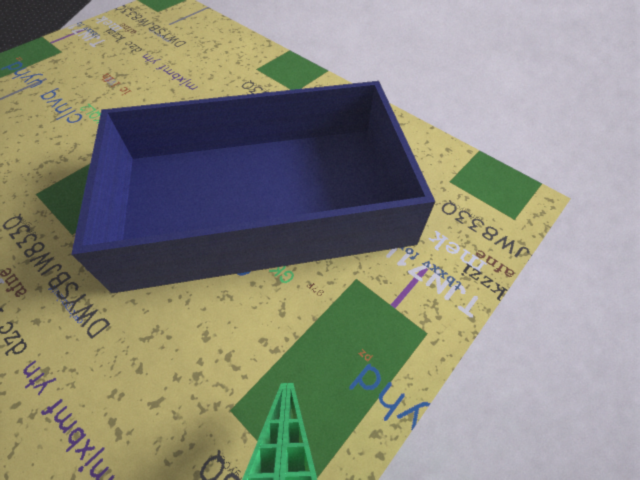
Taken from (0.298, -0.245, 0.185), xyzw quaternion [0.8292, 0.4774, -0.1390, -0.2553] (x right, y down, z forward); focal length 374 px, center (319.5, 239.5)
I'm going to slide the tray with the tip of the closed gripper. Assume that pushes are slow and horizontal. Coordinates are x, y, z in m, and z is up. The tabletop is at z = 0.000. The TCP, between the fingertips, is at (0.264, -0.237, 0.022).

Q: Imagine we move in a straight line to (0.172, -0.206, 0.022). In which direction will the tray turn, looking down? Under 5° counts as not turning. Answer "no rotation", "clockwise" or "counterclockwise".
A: no rotation

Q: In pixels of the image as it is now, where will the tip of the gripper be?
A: (260, 210)

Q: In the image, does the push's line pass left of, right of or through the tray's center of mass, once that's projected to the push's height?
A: Through it
